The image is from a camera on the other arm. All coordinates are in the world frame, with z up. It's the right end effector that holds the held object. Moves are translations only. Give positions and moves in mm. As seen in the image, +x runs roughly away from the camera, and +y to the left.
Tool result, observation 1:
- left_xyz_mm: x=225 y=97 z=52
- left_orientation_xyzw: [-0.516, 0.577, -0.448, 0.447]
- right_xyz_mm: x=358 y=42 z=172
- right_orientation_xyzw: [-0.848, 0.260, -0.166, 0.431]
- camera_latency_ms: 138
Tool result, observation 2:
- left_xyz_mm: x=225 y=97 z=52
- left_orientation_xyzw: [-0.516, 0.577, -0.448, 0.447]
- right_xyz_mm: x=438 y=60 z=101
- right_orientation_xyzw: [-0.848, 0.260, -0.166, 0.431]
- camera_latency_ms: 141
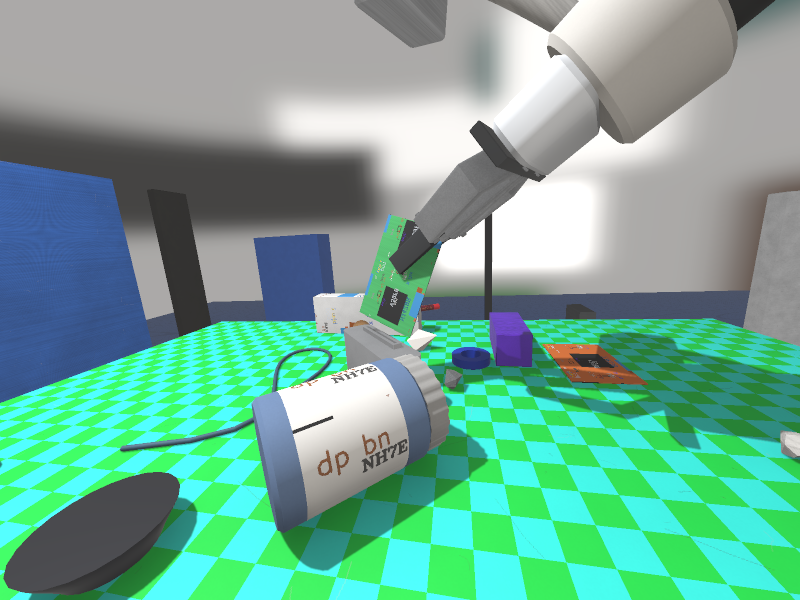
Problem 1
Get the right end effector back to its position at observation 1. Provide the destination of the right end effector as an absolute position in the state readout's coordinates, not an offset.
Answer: x=358 y=42 z=172
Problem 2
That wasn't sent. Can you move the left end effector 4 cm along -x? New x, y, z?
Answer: x=185 y=97 z=52
